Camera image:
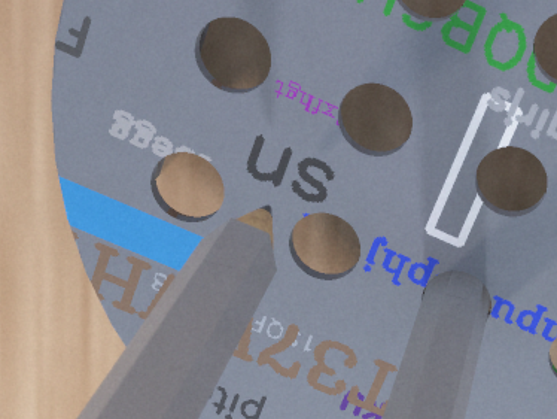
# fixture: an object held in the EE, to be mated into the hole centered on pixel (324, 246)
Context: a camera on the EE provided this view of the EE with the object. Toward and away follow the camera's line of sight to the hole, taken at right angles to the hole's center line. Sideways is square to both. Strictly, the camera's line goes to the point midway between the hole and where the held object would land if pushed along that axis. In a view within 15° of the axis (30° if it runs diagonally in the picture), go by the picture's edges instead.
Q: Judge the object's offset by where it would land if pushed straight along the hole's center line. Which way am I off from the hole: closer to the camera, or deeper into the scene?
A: Closer to the camera.
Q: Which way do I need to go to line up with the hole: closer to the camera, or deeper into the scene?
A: Deeper into the scene.
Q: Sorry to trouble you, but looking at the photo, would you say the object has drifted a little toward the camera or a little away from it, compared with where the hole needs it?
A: toward
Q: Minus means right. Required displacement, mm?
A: -10.1 mm
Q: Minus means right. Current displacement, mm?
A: 10.1 mm
